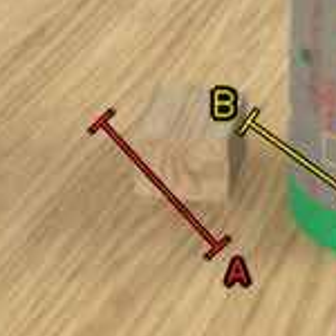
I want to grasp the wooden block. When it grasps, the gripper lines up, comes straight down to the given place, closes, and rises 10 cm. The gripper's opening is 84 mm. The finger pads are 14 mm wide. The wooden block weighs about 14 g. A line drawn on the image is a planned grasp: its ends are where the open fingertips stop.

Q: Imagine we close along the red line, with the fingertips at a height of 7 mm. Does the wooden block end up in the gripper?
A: No
